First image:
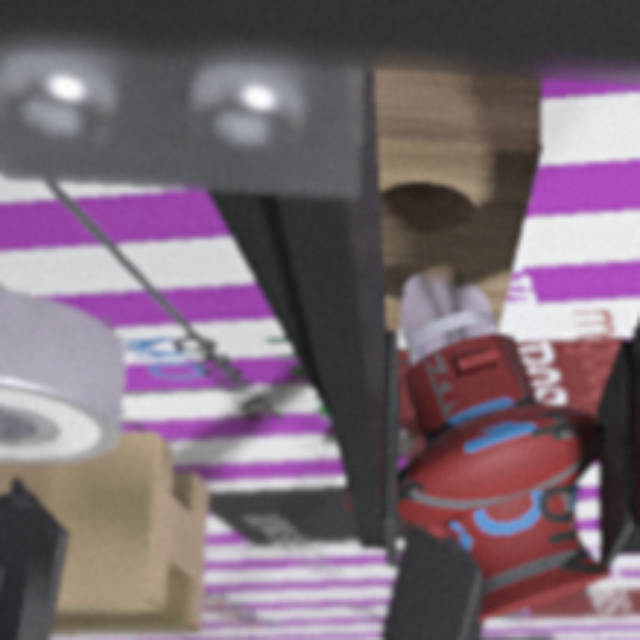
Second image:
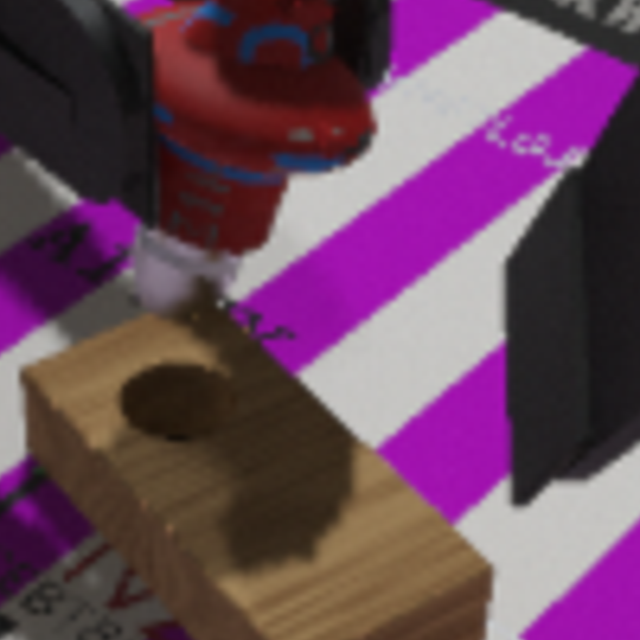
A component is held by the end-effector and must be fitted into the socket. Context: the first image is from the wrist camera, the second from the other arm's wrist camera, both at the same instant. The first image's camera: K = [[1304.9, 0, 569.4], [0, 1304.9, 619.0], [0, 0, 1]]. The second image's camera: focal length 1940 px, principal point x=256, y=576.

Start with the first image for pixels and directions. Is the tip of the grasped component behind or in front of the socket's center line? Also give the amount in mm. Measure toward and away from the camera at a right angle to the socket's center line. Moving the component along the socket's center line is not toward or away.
In front, 2.5 mm
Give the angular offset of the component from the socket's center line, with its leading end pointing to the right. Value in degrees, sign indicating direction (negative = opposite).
-20
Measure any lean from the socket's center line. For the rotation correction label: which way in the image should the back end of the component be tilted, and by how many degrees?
Left, 20°
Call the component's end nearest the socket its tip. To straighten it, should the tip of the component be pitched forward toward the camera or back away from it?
The tip should be pitched back away from the camera.
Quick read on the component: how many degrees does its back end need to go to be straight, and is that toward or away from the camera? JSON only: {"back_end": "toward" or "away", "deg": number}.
{"back_end": "toward", "deg": 3}
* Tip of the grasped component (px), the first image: x=431, y=280
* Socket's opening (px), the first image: x=424, y=207
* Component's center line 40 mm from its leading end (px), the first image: x=538, y=576
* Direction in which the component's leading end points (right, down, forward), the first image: [-0.34, -0.93, 0.11]
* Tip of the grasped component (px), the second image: x=169, y=305
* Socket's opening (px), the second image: x=177, y=400
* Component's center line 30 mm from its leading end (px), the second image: x=257, y=49
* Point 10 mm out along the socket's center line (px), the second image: x=175, y=330
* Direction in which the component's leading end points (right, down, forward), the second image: [-0.31, 0.76, 0.57]
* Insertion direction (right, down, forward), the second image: [-0.02, 0.68, 0.73]
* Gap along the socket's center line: 11.3 mm
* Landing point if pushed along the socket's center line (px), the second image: x=171, y=384
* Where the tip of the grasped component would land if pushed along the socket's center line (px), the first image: x=432, y=198
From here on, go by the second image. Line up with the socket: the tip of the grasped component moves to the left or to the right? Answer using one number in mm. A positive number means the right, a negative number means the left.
0.6
